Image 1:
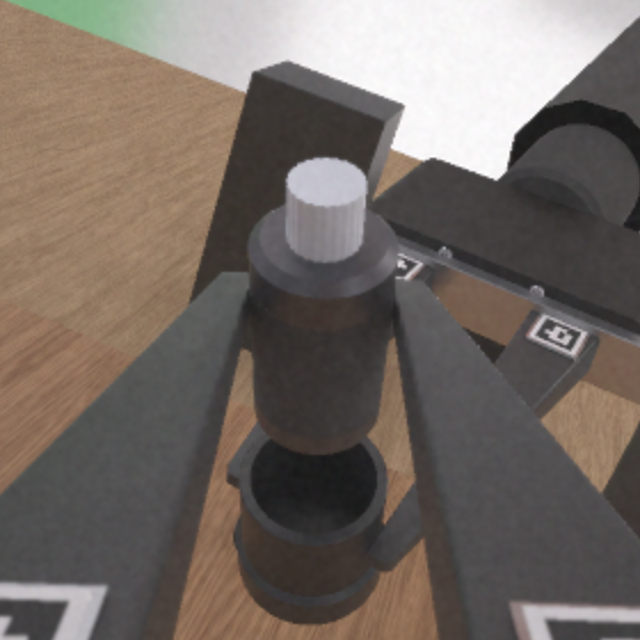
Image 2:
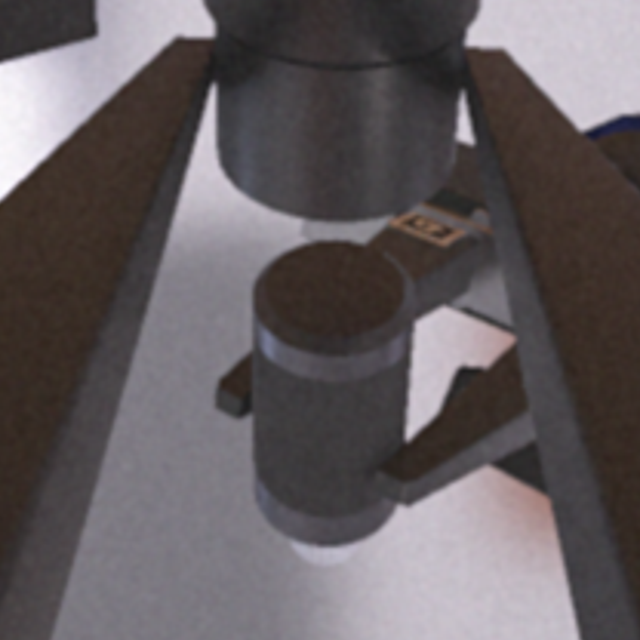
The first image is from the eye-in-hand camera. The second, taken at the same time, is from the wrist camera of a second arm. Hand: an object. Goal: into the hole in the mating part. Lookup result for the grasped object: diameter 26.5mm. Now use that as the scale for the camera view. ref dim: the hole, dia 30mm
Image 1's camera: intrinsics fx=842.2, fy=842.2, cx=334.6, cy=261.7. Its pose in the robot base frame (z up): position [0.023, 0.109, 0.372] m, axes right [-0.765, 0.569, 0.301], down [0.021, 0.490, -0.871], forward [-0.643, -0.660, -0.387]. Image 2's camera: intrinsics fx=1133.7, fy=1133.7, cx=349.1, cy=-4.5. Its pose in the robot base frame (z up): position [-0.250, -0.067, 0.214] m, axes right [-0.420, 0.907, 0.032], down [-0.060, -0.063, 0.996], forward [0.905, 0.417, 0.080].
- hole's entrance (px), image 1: x=313, y=476
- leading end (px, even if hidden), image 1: x=316, y=407
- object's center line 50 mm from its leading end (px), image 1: x=324, y=227
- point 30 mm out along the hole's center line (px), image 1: x=317, y=395
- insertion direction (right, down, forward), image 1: [-0.04, 0.74, 0.67]
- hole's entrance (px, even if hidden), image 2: x=336, y=148
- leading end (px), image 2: x=334, y=285
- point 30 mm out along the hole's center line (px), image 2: x=330, y=301
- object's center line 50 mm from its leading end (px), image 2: x=326, y=496
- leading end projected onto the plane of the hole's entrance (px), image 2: x=340, y=143
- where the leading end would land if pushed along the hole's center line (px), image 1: x=313, y=480
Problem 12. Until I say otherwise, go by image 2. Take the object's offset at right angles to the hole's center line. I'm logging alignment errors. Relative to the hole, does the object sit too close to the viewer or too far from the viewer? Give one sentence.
It sits too far from the viewer.
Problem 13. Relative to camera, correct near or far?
Near
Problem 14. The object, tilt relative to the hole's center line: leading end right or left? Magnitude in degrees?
0°
